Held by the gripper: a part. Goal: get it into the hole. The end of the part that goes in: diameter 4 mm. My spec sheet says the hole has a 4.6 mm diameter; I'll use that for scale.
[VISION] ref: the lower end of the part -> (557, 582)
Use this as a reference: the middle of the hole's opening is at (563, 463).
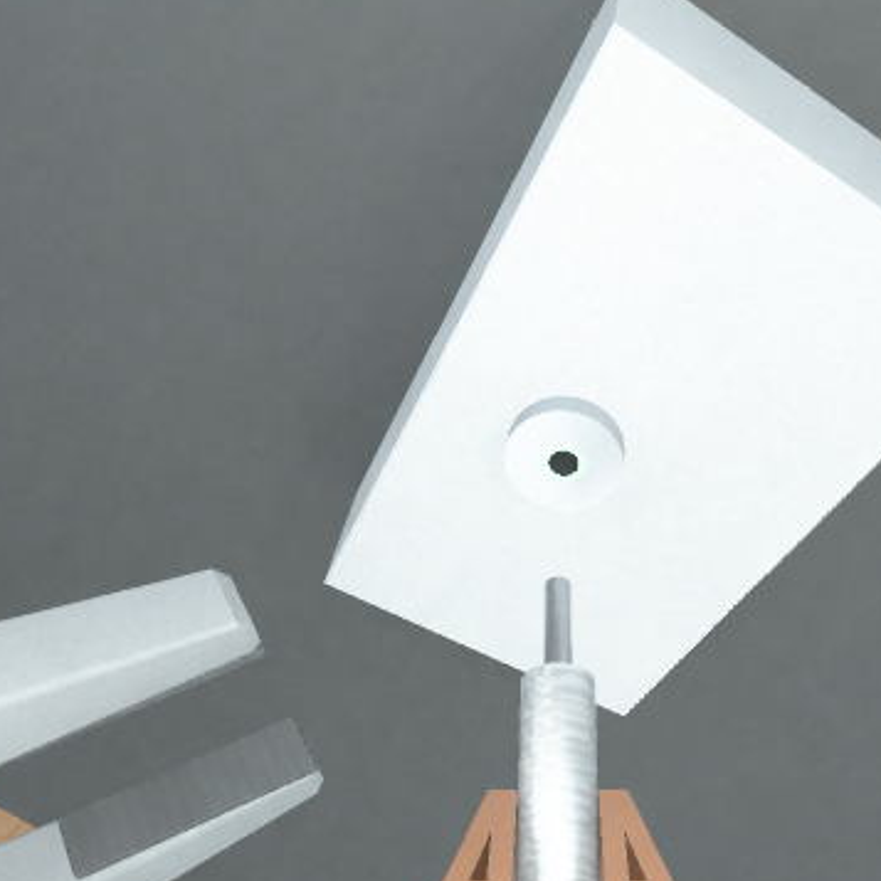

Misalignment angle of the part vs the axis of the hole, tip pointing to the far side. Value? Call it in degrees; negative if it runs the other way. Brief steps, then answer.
If it were straight, the part would be seen about 43° from end-on
It's seen about 52° from end-on
Its tail end leans 52 - 43 = 9° to the far side, so its tip points to the near side
Answer: -9
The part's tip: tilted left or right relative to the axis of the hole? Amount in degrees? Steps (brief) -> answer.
Tip at (557, 582)
30 mm back along its center line: (557, 758)
If it were straight, that would be at (535, 737)
The difference has a component of 26.2 px right
At about 7.55 px/mm, that's 26.2 / 7.55 = 3.5 mm
Its tail end leans asin(3.5 / 30) = 7° that way, so its tip points left
Answer: Left, 7°
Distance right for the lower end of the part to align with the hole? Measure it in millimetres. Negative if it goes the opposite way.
-1.8
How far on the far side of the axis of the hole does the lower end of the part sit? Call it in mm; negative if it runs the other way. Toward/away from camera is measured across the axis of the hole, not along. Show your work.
Tip at (557, 582), hole at (563, 463)
Gap along the axis ≈ 12.5 mm
Pushed straight in, it lands at (565, 528)
Its miss has a component of 64.0 px to the far side
Scale that way ≈ 5.27 px/mm
Offset = 64.0 / 5.27 = 12.1 mm
Answer: 12.1
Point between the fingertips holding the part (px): (557, 810)
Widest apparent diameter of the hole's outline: 31 px
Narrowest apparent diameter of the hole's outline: 26 px
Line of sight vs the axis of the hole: 36°
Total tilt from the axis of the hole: 11°
